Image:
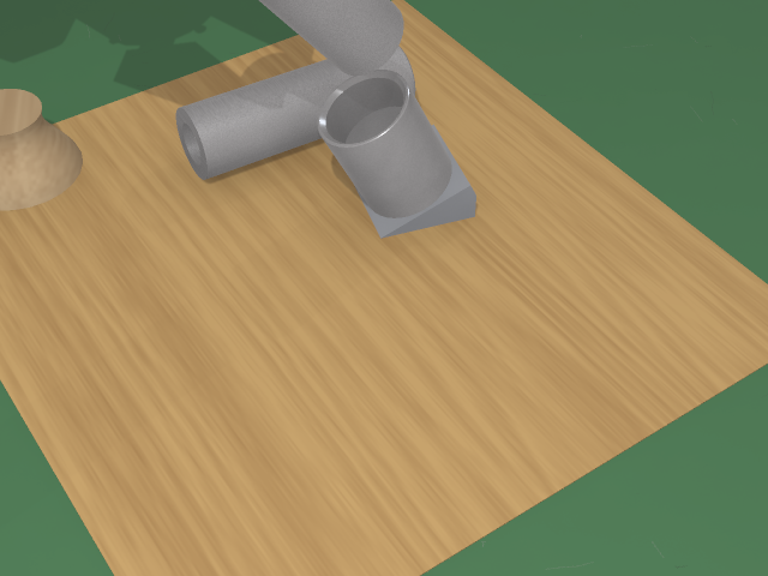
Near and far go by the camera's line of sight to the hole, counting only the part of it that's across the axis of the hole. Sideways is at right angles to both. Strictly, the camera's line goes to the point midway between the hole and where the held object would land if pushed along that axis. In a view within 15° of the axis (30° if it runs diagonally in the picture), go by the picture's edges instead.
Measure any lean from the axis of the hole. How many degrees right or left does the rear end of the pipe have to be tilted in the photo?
13° right.
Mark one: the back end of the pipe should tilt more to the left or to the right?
right
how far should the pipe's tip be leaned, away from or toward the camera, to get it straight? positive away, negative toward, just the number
-7°
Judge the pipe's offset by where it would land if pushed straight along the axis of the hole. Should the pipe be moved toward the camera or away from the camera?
toward the camera
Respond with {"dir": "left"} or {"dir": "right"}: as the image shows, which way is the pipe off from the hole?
{"dir": "right"}
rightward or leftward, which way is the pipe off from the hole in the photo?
rightward
